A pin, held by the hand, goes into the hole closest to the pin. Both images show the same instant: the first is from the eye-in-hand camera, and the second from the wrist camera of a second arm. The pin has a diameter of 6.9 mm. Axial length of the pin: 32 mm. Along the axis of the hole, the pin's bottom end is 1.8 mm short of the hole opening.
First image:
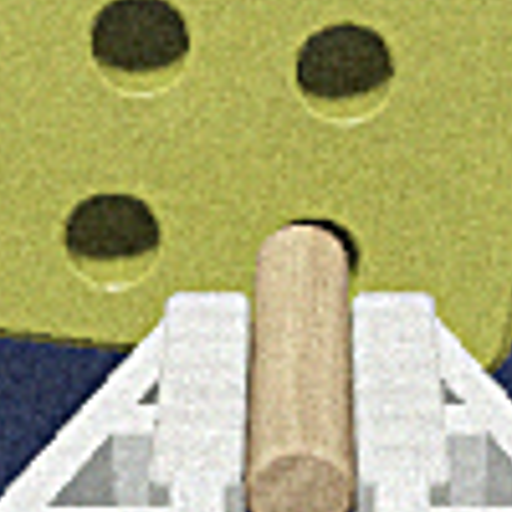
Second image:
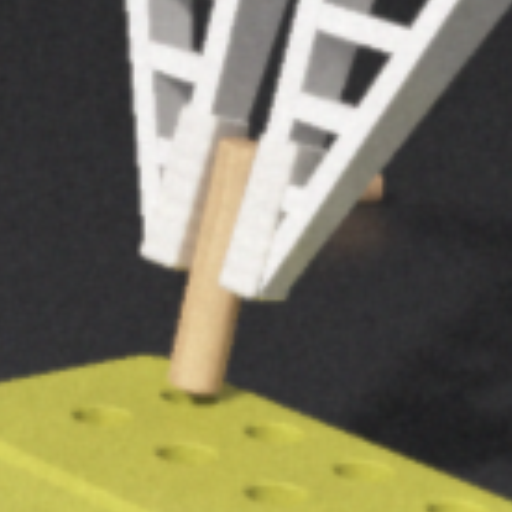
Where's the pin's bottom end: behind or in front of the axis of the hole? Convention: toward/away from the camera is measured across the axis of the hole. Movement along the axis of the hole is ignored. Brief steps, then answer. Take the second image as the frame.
The second image: tip at [193, 386], hole at [190, 396]
The first image: tip at [301, 264], hole at [312, 266]
Let g be the gap along the axis, d the offset away from the second image's camera, and s the offset to the right in the second image
s ≈ 0.3 mm
In the second image it looks 1.3 mm out along the axis: 0.95 g + 0.32 d = 1.3
In the first image it looks -0.3 mm out along the axis: 0.35 g + 0.85 d + 0.39 s = -0.3
Solving: g = 1.8 mm, d = -1.2 mm
So: in front

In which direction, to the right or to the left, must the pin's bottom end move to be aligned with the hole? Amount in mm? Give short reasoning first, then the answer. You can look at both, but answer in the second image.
Tip at [193, 386], hole at [190, 396]
Gap along the axis ≈ 1.8 mm
Pushed straight in, it lands at [192, 399]
Its miss has a component of 2.6 px to the right
Scale that way ≈ 7.84 px/mm
Offset = 2.6 / 7.84 = 0.3 mm
So: 0.3 mm left

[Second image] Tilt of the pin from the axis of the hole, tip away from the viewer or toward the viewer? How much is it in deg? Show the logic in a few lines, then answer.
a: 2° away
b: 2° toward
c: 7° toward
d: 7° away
If it were straight, the pin would be seen about 72° from end-on
It's seen about 74° from end-on
Its back end leans 74 - 72 = 2° away from the viewer, so its tip points toward the viewer
So: b

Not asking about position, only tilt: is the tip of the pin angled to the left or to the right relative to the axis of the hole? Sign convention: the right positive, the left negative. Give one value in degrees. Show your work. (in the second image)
Tip at [193, 386]
30 mm back along its center line: [244, 158]
If it were straight, that would be at [216, 155]
The difference has a component of 28.2 px to the right
At about 8.13 px/mm, that's 28.2 / 8.13 = 3.5 mm
Its back end leans asin(3.5 / 30) = 7° that way, so its tip points to the left
So: -7

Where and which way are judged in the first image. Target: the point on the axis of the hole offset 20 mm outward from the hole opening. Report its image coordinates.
[334, 370]

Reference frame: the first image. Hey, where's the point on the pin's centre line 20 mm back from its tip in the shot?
[300, 398]

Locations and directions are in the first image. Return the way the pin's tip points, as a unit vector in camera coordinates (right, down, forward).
[0.00, -0.39, 0.92]

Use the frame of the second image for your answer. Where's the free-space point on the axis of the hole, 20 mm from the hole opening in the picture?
[204, 245]

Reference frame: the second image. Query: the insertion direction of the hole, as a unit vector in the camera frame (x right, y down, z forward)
[-0.12, 0.92, 0.37]

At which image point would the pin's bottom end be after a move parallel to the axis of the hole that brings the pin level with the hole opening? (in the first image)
[299, 256]

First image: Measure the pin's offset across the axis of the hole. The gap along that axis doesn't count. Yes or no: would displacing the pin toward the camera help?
No
